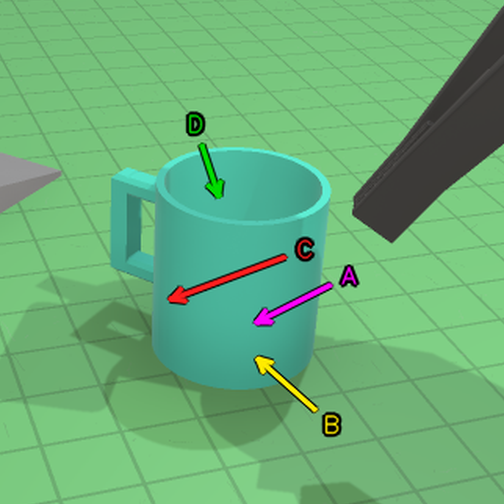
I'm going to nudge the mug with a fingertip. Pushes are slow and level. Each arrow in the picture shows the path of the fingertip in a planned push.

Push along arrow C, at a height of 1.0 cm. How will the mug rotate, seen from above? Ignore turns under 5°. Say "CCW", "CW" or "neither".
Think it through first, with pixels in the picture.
The push goes from [284, 257] to [171, 299].
In the picture, it goes mostly left.
The center of mass is at [225, 272]. Projected to the push's height, it's at [222, 317].
The push's line passes above the center of mass.
Pushing left, above the center of mass, turns it counterclockwise.
Answer: CCW
